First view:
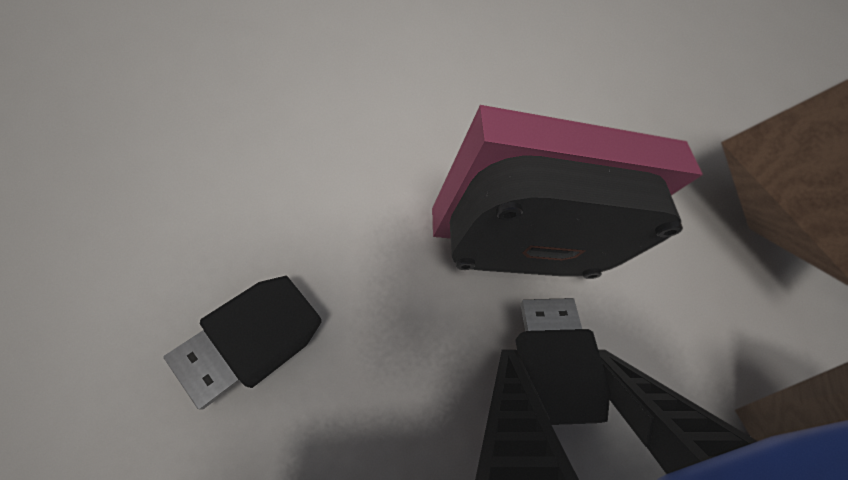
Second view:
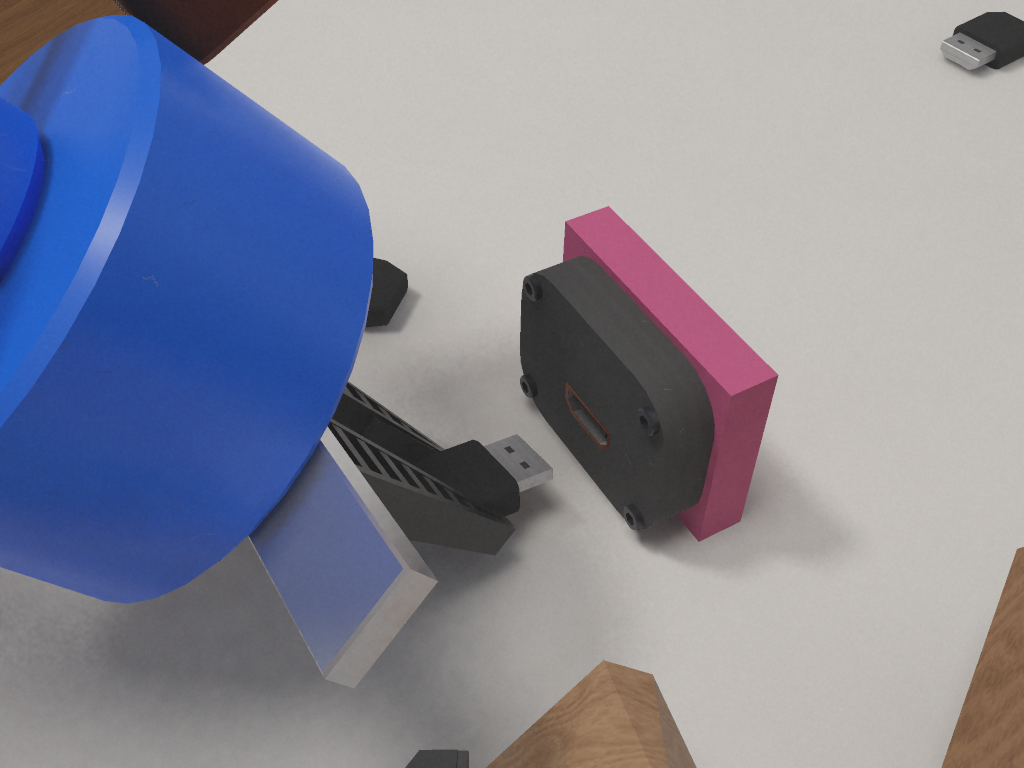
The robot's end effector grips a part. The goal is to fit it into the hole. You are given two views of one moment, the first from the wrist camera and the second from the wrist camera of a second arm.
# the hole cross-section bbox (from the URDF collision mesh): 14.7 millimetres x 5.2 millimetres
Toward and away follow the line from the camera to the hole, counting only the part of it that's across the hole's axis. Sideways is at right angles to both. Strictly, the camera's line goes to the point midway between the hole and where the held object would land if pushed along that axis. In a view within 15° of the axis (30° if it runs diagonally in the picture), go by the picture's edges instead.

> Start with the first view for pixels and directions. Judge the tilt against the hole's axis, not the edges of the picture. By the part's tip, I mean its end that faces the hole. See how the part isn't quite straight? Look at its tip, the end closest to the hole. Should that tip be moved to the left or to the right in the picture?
Right
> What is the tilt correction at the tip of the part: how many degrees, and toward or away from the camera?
3° toward the camera
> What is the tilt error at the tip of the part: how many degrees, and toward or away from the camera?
3° away from the camera
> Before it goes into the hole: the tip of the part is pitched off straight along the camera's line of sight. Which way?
Away from the lens
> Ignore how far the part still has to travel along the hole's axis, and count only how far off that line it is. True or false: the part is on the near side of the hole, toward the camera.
False
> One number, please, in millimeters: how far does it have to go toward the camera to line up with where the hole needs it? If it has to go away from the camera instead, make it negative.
+5.0 mm
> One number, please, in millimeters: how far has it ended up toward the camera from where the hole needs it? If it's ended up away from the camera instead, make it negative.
-5.0 mm
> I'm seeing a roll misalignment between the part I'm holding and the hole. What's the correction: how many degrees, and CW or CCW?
13° CW
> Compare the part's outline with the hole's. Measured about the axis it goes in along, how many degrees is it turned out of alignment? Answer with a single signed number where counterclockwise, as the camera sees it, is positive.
+13 degrees
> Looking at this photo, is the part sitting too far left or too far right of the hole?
It's sitting too far left.
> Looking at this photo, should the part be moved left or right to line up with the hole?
It should be moved right.
